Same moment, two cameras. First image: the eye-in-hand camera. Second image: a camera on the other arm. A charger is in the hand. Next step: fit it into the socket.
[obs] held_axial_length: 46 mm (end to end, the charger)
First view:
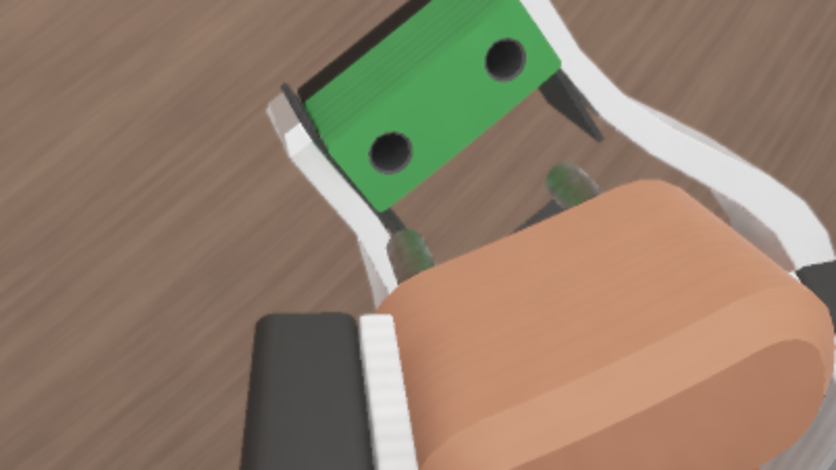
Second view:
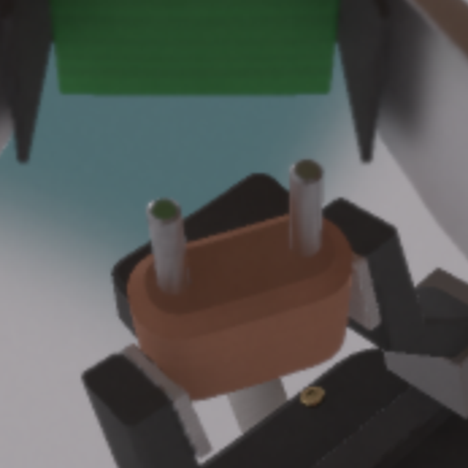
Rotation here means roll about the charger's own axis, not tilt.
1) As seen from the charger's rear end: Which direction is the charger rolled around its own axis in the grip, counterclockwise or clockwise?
counterclockwise

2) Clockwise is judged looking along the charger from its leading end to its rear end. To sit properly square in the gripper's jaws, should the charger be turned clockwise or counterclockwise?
counterclockwise

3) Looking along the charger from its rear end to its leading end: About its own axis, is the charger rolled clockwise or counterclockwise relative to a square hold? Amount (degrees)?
counterclockwise, 21.6°
